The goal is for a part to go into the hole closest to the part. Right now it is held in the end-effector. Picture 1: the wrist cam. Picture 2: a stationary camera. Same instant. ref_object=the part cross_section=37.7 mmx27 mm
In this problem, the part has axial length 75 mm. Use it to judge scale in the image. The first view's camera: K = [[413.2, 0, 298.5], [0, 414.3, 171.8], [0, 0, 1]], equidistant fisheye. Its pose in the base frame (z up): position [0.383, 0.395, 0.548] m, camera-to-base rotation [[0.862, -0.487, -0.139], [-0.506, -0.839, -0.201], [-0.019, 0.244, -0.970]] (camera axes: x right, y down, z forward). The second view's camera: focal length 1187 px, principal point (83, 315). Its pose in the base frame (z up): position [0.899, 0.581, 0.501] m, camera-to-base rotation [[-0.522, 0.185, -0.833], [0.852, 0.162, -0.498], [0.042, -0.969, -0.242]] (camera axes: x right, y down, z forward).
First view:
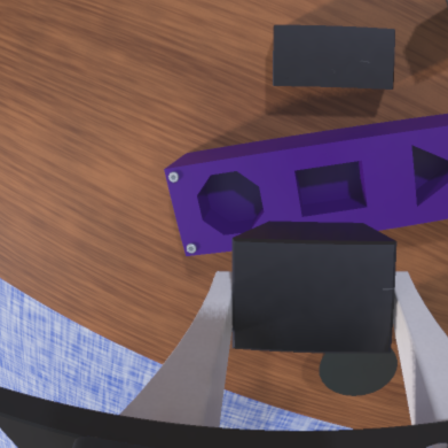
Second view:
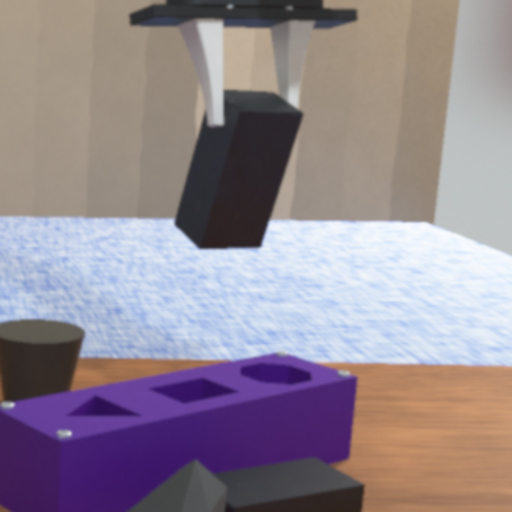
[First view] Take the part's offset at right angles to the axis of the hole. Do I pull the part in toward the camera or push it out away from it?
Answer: Pull it in toward the camera, 2.9 mm.

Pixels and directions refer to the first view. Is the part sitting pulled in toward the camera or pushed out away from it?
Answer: Pushed out away from the camera, 2.9 mm.

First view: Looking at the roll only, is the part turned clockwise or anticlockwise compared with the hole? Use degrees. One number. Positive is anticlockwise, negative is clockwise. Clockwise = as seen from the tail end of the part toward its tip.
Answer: -10

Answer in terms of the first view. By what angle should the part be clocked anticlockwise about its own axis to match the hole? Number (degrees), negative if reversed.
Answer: 10

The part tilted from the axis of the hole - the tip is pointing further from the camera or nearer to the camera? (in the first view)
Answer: Further

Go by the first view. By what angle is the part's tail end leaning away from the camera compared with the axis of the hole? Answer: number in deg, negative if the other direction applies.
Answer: -18
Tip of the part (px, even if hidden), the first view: (315, 255)
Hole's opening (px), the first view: (331, 189)
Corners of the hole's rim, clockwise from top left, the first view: (294, 170), (361, 160), (367, 207), (302, 217)
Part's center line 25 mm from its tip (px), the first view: (314, 264)
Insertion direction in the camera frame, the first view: [0.02, -0.24, 0.97]
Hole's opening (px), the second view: (193, 390)
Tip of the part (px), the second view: (216, 237)
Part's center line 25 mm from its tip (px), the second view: (230, 193)
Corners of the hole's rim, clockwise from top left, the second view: (147, 388), (202, 377), (240, 391), (183, 403)
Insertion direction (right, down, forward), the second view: [-0.04, 0.97, 0.24]
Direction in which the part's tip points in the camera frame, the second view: [-0.21, 0.85, 0.48]
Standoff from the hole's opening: 79.4 mm
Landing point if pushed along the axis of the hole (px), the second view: (206, 385)
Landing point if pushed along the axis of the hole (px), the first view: (312, 196)
